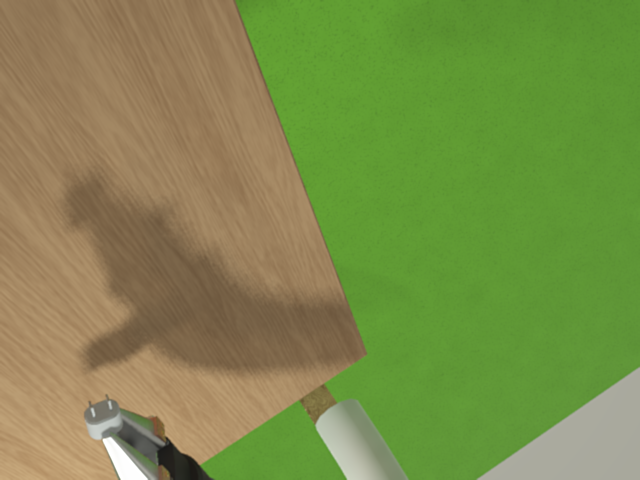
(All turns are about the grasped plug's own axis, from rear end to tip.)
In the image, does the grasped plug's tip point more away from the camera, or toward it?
toward
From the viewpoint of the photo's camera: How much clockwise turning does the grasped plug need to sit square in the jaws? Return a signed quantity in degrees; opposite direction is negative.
+16
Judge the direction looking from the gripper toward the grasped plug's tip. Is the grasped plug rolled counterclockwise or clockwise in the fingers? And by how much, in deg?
clockwise, 16°
